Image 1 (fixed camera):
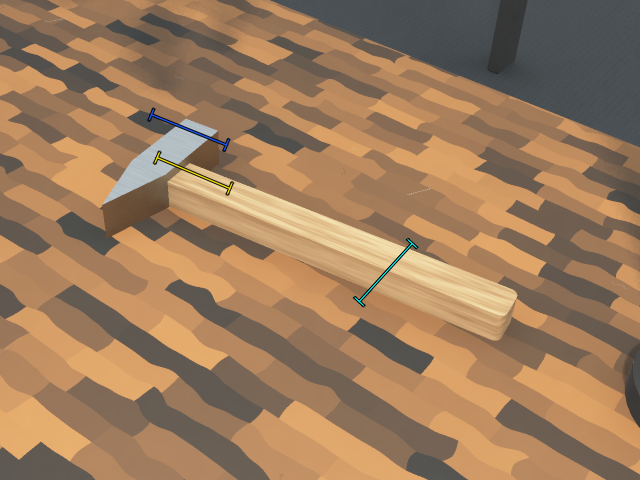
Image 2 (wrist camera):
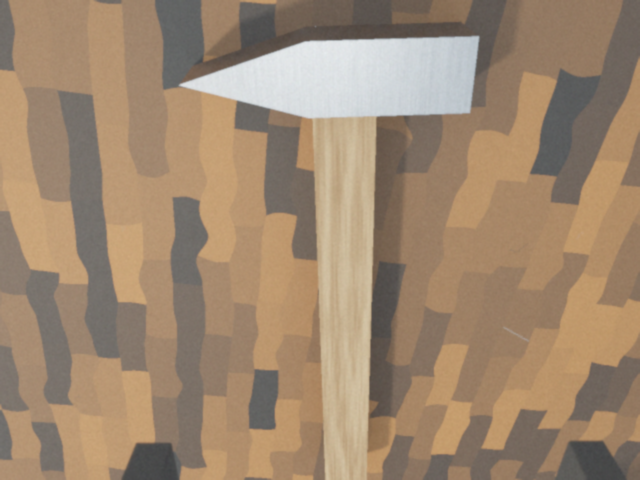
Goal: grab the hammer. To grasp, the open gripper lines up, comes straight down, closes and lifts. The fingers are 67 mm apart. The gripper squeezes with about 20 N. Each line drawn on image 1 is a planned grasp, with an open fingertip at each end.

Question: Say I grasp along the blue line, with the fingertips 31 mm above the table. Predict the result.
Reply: The fingers miss it, and close on air.
